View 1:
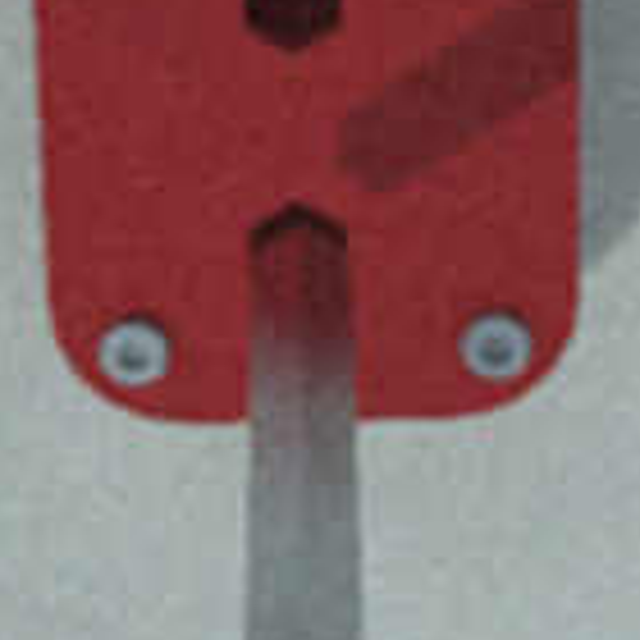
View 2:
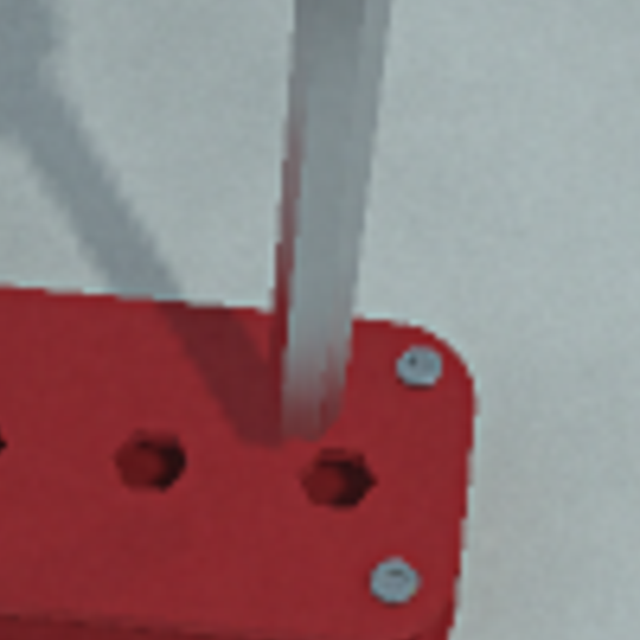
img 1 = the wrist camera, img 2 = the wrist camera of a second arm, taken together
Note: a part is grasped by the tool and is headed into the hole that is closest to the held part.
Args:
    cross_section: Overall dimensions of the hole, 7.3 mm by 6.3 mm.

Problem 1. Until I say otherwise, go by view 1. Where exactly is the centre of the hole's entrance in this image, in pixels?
(298, 252)
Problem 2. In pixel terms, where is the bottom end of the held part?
(302, 272)
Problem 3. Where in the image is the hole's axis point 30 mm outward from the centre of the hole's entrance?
(297, 496)
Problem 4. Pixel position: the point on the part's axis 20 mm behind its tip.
(303, 461)
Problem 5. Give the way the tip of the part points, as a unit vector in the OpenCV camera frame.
[0.01, -0.29, 0.96]
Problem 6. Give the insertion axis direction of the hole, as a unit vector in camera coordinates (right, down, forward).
[0.02, -0.23, 0.97]
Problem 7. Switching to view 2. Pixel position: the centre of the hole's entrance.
(336, 478)
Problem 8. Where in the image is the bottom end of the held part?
(302, 414)
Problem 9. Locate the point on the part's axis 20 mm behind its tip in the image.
(316, 273)
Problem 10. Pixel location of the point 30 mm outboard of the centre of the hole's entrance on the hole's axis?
(335, 271)
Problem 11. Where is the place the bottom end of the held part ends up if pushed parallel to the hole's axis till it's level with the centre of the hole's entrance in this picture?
(303, 472)
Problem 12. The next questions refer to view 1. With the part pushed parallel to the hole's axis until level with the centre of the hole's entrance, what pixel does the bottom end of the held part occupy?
(302, 208)
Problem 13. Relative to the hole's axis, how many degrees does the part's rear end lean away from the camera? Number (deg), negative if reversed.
4
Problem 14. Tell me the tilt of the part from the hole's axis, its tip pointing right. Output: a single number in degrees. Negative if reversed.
0
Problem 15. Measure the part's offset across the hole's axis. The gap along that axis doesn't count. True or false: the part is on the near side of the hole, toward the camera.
True
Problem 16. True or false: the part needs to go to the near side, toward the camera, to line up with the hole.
False
